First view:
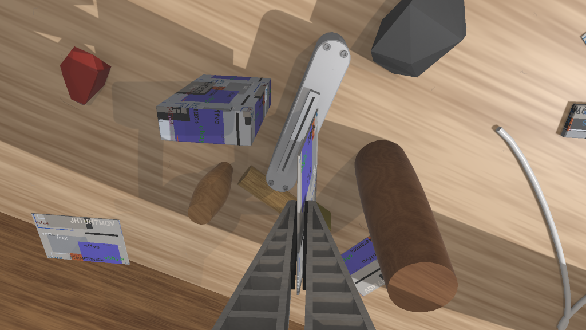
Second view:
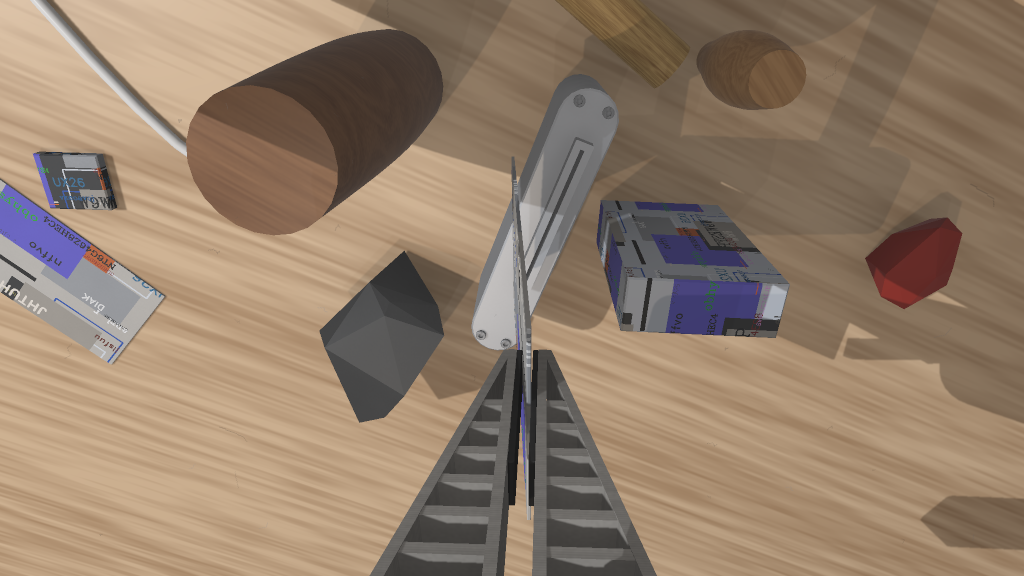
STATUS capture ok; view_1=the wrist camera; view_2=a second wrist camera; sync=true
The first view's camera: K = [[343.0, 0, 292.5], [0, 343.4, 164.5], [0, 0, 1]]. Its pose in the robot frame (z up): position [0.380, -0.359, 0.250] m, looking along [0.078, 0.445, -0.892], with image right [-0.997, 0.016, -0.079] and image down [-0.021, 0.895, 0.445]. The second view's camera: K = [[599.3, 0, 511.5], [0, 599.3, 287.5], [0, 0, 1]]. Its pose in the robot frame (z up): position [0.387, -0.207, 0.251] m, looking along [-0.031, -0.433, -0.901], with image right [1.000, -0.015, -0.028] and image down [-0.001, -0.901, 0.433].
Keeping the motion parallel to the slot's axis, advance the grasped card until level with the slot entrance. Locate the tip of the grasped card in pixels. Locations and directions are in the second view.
[515, 214]
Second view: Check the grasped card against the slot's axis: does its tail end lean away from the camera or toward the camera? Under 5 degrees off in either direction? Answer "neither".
Away
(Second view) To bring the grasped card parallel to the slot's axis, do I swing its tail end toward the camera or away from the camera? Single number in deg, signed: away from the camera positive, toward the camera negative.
-7
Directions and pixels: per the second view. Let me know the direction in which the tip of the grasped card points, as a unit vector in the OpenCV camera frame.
[-0.03, -0.54, 0.84]
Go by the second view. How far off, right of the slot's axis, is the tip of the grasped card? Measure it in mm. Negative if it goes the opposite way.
-13
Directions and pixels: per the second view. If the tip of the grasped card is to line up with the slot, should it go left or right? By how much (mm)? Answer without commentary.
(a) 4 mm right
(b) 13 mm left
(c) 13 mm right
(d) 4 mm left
c
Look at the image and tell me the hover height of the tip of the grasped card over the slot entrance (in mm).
22 mm
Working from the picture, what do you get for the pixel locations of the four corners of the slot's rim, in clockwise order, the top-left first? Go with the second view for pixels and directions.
[579, 151], [583, 153], [525, 284], [522, 282]
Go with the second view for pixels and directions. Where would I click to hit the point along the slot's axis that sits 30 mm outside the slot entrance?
[554, 253]
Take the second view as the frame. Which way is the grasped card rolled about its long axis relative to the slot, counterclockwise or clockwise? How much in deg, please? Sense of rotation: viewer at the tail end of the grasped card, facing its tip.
Counterclockwise, 22 degrees
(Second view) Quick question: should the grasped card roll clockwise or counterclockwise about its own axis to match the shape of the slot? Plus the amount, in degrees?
Clockwise, 22 degrees
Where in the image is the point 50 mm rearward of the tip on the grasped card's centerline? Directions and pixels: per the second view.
[521, 329]
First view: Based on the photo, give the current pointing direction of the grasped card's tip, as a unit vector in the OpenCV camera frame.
[0.14, -0.33, 0.93]
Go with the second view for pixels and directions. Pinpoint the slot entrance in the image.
[551, 221]
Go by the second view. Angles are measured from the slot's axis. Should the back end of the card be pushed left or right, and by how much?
Left, 3°
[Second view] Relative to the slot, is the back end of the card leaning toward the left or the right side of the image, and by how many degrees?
Toward the right side, 3 degrees
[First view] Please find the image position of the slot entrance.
[297, 136]
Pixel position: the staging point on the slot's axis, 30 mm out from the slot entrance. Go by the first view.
[293, 156]
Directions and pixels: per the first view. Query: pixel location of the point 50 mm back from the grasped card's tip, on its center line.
[308, 189]
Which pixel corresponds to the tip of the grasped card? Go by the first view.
[316, 155]
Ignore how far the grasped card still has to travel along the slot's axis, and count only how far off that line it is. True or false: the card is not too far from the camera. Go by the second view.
True
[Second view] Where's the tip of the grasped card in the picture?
[514, 236]
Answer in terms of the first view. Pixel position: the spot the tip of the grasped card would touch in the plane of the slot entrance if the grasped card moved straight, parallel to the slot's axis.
[317, 140]
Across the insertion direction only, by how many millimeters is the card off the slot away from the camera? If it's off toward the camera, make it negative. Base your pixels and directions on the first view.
+1 mm
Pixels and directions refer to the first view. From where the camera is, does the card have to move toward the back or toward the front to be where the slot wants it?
front
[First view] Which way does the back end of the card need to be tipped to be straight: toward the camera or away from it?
The back end needs to be tipped away from the camera.
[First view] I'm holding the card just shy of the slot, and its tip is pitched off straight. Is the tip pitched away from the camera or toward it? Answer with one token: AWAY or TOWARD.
AWAY
